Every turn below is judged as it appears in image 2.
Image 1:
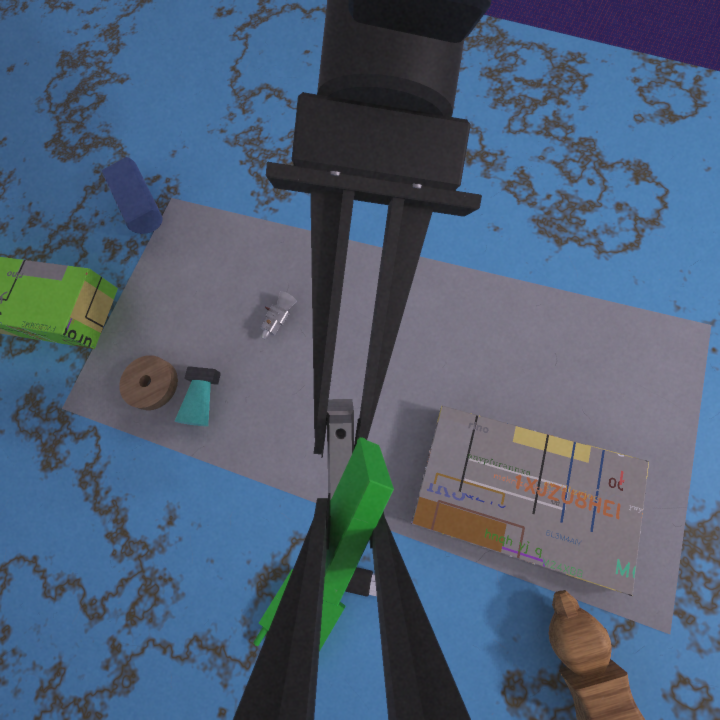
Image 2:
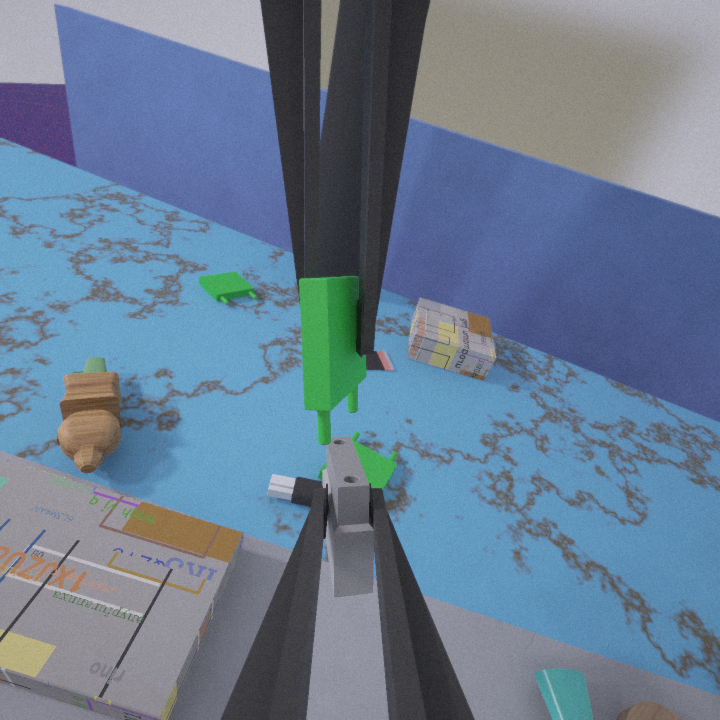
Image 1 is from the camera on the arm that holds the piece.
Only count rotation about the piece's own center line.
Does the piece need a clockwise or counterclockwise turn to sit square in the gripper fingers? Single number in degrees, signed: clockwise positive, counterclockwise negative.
-25
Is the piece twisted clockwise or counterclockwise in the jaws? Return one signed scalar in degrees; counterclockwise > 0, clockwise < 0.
-25
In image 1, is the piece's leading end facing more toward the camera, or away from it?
Away
